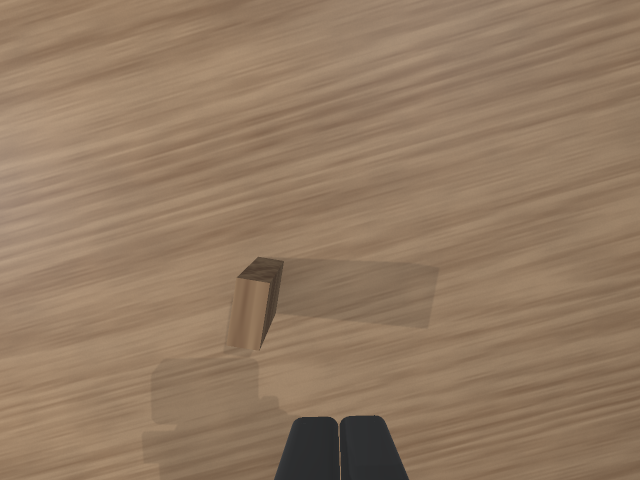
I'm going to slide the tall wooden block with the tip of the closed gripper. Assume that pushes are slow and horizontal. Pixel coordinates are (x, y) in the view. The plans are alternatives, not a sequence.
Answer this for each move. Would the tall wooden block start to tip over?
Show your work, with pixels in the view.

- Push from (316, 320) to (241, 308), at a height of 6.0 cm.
Center of mass: (258, 297)
The push is 6.0 cm up, and the edge of the base is 0.7 cm past the center of mass.
Tipping takes table friction over about 0.1, and most tables have more.
Answer: Yes

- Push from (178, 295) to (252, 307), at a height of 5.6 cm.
Center of mass: (258, 297)
The push is 5.6 cm up, and the edge of the base is 0.7 cm past the center of mass.
Tipping takes table friction over about 0.1, and most tables have more.
Answer: Yes
